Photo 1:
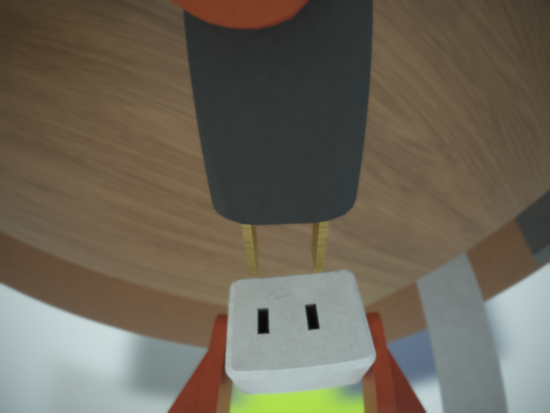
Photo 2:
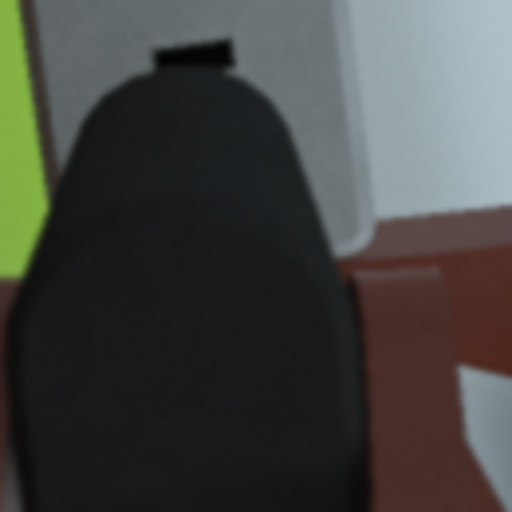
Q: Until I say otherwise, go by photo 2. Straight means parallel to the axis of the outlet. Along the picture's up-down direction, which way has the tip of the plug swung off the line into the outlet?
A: Downward
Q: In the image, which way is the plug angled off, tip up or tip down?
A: Tip down
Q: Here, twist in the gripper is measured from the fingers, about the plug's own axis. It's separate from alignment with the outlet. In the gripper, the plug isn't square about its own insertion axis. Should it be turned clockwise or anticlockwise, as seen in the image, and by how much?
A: clockwise, 5°
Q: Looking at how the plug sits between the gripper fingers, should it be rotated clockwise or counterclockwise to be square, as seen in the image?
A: Clockwise
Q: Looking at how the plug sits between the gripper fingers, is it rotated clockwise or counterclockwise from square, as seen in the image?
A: Counterclockwise
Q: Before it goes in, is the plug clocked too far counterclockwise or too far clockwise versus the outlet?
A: clockwise
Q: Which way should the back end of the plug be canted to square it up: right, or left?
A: It should be canted right.
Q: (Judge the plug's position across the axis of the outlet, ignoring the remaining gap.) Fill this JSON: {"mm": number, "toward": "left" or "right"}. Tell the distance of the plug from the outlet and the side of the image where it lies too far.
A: {"mm": 1.9, "toward": "left"}
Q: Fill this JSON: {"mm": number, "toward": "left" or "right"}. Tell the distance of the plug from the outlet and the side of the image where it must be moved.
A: {"mm": 1.9, "toward": "right"}
